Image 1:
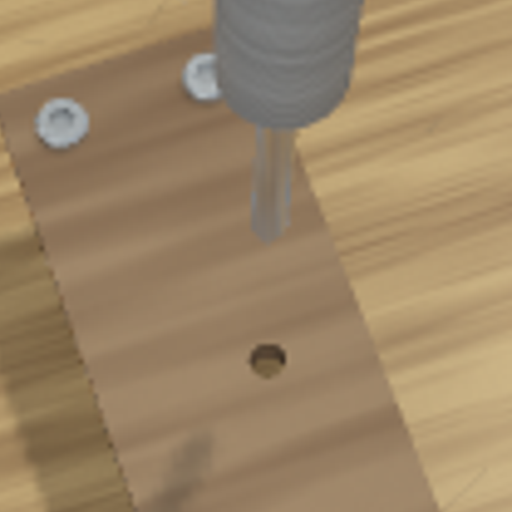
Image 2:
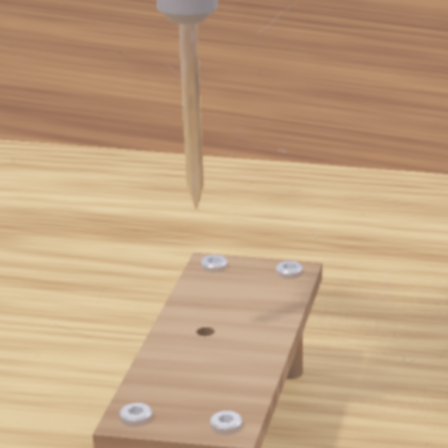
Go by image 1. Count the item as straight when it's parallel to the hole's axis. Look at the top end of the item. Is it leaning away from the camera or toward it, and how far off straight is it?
Toward the camera, 4 degrees
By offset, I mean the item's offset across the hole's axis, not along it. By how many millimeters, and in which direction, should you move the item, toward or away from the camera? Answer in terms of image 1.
0.8 mm toward the camera
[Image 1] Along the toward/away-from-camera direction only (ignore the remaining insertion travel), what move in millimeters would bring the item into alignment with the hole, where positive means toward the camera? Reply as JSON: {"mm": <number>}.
{"mm": 0.8}
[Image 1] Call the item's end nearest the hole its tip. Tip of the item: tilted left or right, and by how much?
Left by 2°
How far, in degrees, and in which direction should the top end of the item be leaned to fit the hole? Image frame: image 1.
2° to the left
